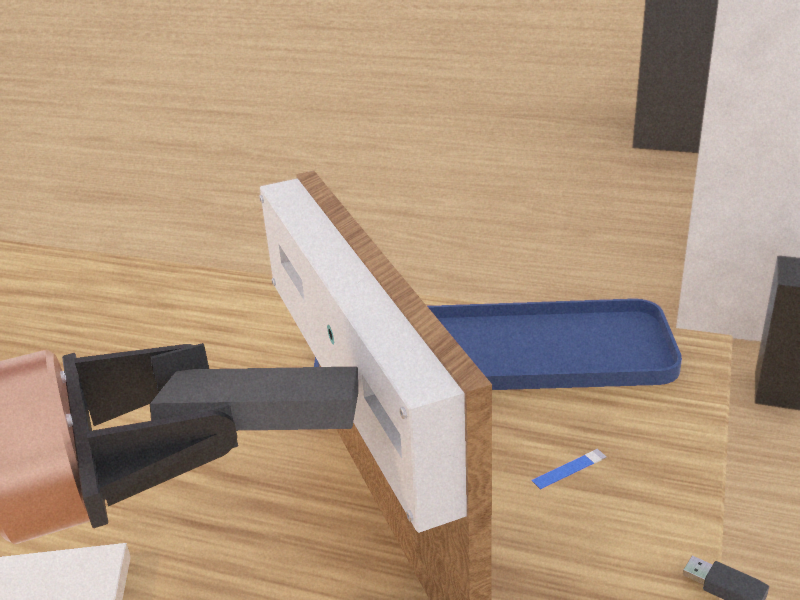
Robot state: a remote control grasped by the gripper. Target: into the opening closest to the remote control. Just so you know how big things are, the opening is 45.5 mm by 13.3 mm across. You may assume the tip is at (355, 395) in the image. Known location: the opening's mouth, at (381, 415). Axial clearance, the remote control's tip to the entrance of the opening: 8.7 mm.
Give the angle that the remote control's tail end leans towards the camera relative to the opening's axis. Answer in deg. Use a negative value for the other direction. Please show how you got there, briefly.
If it were straight, the remote control would be seen about 77° from end-on
It's seen about 94° from end-on
Its tail end leans 94 - 77 = 17° further from the camera, so its tip points nearer to the camera
Answer: -17
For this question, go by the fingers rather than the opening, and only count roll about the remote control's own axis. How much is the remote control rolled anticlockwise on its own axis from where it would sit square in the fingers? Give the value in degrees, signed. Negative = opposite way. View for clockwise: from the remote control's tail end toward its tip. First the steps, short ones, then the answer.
Across its tip, its midline runs from (354, 383) to (355, 408)
Square in the fingers, that would run from (354, 384) to (355, 406)
So it's rolled about 14° anticlockwise
Answer: +14
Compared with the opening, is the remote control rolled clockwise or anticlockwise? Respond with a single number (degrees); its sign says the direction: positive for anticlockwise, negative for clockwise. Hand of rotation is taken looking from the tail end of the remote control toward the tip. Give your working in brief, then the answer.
Across its tip, its midline runs from (354, 383) to (355, 408)
Matched to the opening, that would run from (354, 385) to (356, 406)
So it's rolled about 18° anticlockwise
Answer: +18
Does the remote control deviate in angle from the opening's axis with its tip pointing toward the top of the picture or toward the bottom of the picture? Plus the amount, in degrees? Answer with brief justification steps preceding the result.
Tip at (355, 395)
50 mm back along its center line: (238, 397)
If it were straight, that would be at (240, 429)
The difference has a component of 31.7 px toward the top of the picture
At about 2.4 px/mm, that's 31.7 / 2.4 = 13.2 mm
Its tail end leans asin(13.2 / 50) = 15° that way, so its tip points toward the bottom of the picture
Answer: Down, 15 deg
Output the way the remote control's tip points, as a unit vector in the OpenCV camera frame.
[1.00, -0.02, -0.02]
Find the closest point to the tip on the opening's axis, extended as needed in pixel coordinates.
(362, 420)
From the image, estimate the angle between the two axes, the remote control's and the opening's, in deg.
23 deg
